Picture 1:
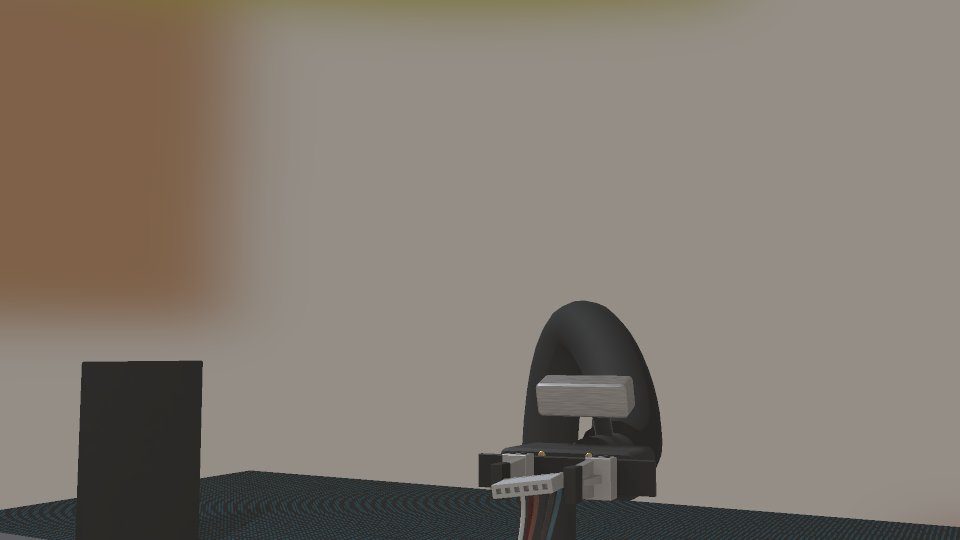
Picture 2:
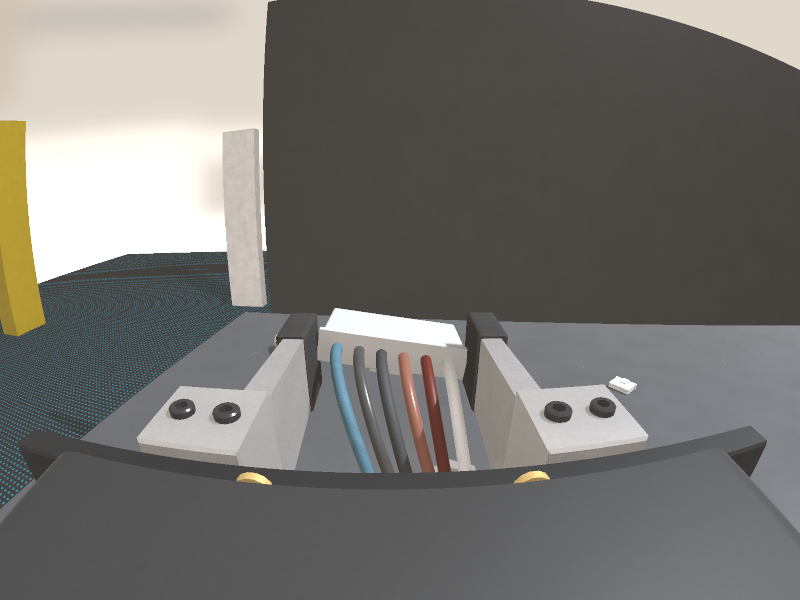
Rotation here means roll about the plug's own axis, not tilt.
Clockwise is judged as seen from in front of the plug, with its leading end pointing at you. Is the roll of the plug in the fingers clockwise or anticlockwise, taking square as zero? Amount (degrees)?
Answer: anticlockwise, 8°

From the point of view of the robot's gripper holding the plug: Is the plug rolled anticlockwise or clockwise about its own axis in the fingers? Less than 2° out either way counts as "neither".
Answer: clockwise

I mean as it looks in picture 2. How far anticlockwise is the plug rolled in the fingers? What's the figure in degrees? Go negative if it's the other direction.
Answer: -8

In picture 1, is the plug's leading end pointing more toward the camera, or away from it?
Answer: toward

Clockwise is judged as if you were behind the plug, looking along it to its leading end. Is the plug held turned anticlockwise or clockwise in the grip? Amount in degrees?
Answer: clockwise, 8°
